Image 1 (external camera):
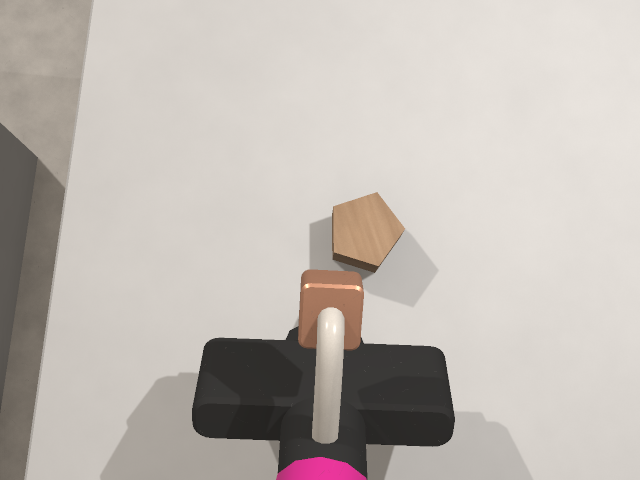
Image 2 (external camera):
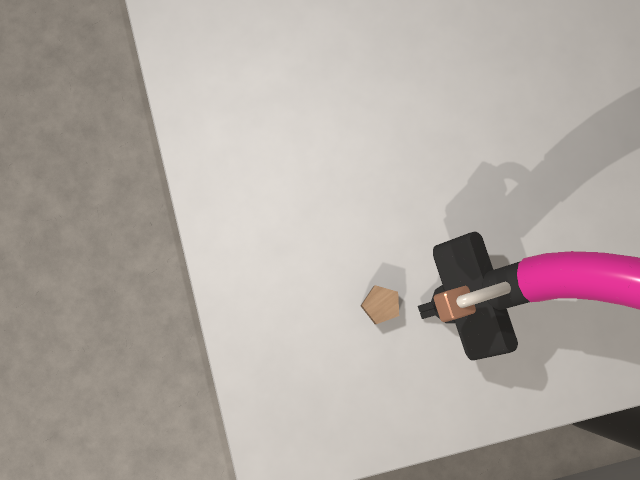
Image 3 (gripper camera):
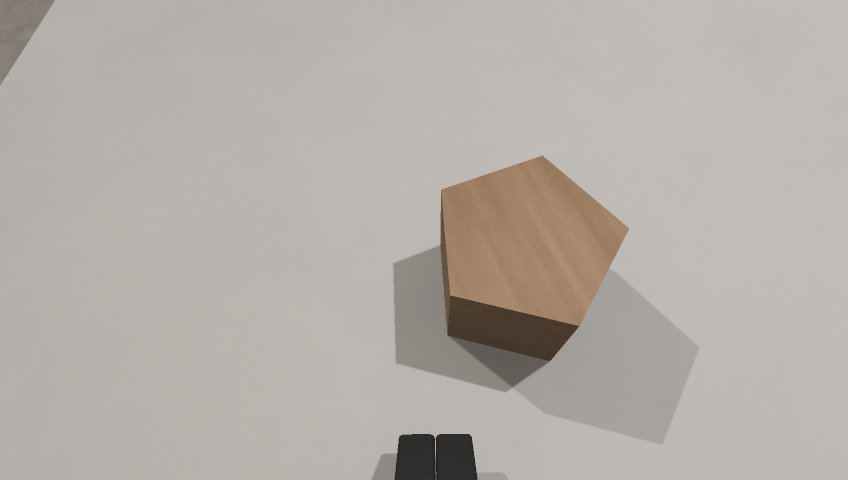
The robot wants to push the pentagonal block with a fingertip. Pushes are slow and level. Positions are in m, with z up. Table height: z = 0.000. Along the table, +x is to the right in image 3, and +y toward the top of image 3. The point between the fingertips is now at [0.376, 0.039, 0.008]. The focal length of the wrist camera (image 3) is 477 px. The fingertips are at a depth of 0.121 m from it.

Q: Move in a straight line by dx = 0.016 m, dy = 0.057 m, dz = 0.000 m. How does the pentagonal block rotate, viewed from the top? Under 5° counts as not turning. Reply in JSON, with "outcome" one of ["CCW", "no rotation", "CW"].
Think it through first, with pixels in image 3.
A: The push goes from [435, 454] to [484, 251].
In image 3, it goes mostly up.
The center of mass is at [518, 261]. Projected to the push's height, it's at [514, 273].
The push's line passes left of the center of mass.
Pushing up, left of the center of mass, turns it clockwise.
Answer: {"outcome": "CW"}

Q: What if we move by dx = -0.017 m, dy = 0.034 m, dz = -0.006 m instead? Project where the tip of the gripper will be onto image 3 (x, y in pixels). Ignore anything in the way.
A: [376, 332]
